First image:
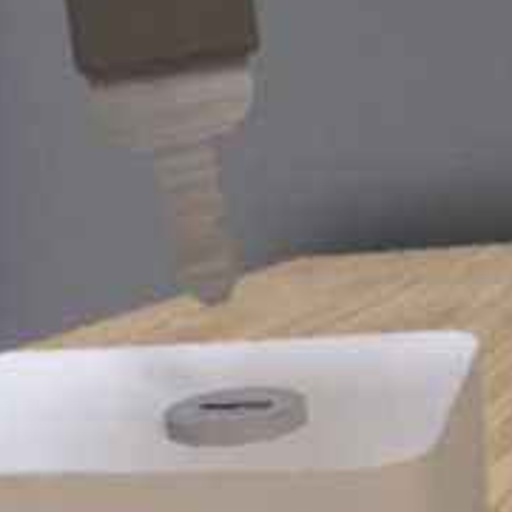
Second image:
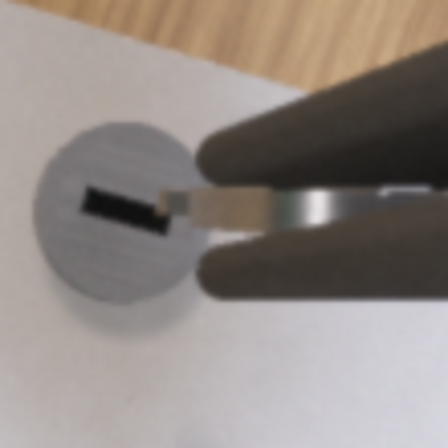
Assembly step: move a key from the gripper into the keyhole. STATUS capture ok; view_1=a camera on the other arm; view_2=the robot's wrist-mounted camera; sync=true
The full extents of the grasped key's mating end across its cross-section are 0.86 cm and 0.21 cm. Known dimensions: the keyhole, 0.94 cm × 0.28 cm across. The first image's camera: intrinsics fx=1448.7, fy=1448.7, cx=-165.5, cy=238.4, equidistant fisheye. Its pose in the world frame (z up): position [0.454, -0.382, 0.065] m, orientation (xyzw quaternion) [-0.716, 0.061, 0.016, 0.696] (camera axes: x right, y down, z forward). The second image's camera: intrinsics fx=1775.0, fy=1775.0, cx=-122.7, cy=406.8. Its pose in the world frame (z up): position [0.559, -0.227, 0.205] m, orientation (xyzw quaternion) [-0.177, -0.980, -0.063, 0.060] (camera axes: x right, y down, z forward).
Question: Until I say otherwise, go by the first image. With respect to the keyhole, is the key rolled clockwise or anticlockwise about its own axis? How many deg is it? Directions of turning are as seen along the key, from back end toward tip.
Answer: anticlockwise, 15 deg
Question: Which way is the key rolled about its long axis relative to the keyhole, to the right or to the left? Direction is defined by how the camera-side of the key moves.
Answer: right
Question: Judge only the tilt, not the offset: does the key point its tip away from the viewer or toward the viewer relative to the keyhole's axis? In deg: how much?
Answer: toward, 7 deg
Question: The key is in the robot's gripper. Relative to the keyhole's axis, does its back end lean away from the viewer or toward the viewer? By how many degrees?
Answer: away, 7 deg
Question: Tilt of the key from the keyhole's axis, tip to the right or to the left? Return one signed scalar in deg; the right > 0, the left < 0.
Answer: 5
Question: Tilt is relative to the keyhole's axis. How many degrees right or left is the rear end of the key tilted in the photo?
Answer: 5° left.
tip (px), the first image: (219, 304)
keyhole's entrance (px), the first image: (234, 406)
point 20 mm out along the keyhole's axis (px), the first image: (217, 248)
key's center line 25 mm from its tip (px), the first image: (176, 105)
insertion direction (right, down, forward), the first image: [0.15, 0.98, 0.11]
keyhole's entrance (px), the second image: (126, 211)
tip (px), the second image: (175, 201)
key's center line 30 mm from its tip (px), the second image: (339, 211)
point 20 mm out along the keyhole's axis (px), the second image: (195, 190)
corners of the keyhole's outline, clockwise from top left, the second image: (86, 185), (174, 210), (167, 237), (79, 212)
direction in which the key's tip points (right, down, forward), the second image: [-0.25, -0.14, 0.96]
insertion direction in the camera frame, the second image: [-0.16, -0.02, 0.99]
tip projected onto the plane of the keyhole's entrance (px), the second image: (132, 214)
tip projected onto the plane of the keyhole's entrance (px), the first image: (230, 406)
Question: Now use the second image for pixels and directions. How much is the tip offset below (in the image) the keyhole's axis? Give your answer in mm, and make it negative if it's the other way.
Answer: 0
